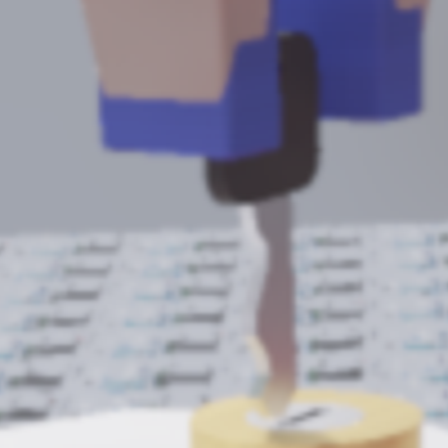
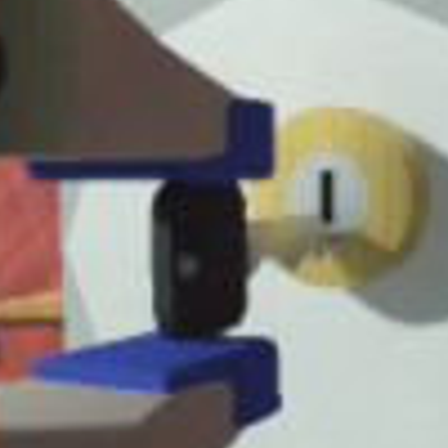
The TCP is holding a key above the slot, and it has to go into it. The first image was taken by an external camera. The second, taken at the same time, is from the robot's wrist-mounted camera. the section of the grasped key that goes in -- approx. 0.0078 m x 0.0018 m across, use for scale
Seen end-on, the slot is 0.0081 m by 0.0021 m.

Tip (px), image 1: (272, 417)
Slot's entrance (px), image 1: (304, 416)
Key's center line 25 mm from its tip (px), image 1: (265, 205)
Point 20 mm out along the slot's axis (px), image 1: (302, 249)
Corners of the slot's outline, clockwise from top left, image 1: (276, 422), (317, 408), (332, 410), (291, 424)
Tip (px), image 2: (322, 236)
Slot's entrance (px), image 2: (326, 196)
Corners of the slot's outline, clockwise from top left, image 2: (320, 169), (333, 169), (333, 224), (320, 223)
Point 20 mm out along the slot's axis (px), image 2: (266, 199)
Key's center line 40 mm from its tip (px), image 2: (180, 261)
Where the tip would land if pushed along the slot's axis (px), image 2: (325, 236)
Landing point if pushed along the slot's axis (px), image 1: (272, 426)
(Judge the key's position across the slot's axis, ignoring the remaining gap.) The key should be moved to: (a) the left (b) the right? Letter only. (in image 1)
b
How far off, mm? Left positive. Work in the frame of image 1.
4 mm
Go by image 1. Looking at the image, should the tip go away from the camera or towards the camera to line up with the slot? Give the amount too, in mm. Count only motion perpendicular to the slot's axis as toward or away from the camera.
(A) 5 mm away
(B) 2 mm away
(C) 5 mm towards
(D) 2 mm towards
A
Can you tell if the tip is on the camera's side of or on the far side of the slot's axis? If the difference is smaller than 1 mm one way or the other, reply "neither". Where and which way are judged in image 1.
Camera's side
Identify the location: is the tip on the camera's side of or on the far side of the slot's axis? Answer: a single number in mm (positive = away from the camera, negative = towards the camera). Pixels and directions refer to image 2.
1
